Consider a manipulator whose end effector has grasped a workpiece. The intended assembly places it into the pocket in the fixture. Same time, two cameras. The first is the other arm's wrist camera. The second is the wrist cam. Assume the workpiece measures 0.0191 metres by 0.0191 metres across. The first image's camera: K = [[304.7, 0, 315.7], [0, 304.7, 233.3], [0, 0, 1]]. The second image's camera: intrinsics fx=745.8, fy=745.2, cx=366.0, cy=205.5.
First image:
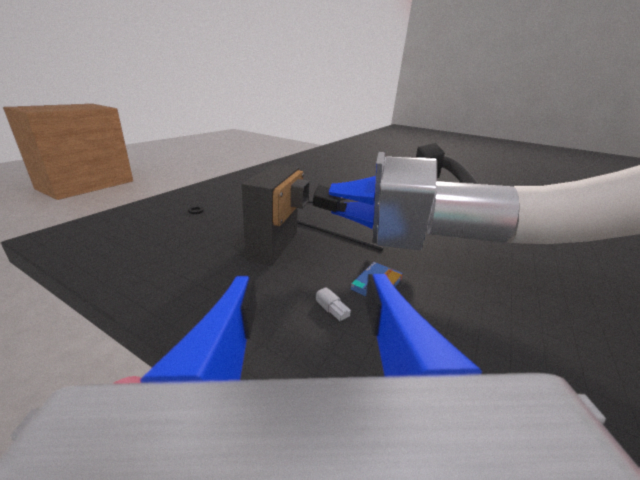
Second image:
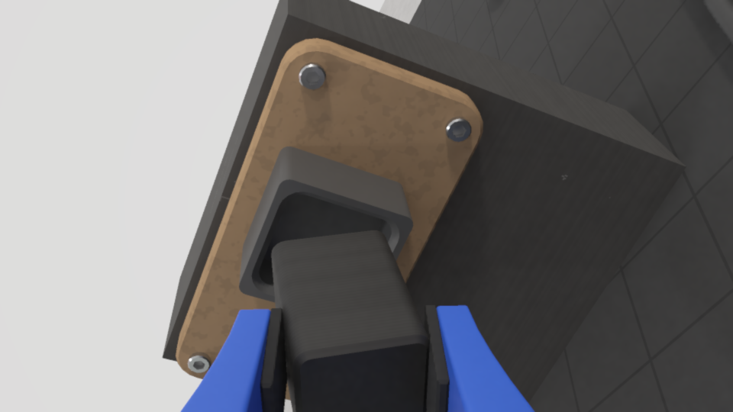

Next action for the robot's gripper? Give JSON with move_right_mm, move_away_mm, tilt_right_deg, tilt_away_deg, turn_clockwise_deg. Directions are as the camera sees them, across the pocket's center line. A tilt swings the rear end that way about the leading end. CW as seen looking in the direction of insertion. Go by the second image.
{"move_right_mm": -0.5, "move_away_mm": 2.1, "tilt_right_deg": -7, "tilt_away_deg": -3, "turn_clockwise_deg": 23}
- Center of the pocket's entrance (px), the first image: [306, 194]
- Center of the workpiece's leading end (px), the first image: [315, 195]
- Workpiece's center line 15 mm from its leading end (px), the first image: [328, 198]
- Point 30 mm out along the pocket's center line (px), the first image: [332, 198]
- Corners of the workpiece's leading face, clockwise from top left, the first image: [318, 184], [317, 195], [312, 205], [313, 194]
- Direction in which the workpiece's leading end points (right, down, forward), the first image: [-0.95, -0.29, 0.14]
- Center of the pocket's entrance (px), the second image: [325, 256]
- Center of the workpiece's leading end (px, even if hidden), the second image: [329, 279]
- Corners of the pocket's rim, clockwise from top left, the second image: [291, 193], [397, 227], [355, 313], [254, 284]
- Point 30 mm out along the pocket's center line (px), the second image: [334, 366]
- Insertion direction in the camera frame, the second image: [-0.09, -0.48, 0.87]
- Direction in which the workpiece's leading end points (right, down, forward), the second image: [-0.22, -0.52, 0.83]
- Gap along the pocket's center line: 10 mm
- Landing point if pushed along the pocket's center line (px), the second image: [326, 246]
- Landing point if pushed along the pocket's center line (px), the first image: [306, 193]
